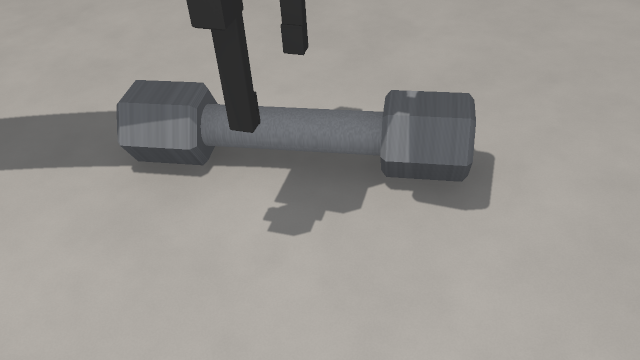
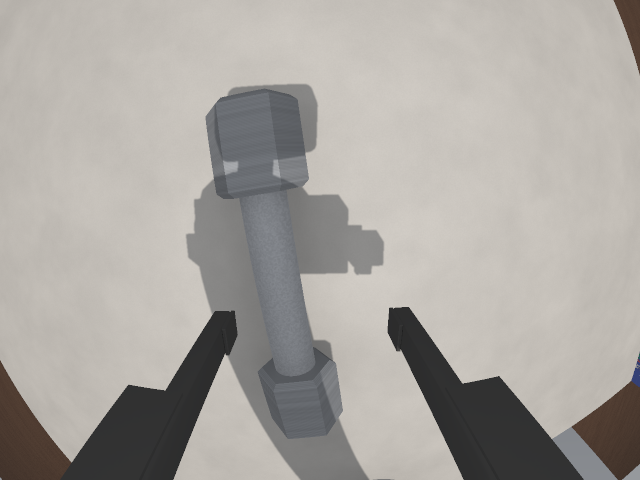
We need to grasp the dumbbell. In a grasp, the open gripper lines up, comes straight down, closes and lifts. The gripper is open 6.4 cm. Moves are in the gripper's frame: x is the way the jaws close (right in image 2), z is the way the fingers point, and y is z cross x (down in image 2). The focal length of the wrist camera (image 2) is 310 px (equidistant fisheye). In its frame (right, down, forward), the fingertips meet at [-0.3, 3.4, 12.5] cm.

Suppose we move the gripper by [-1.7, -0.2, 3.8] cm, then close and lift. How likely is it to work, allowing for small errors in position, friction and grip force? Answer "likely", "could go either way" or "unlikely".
could go either way
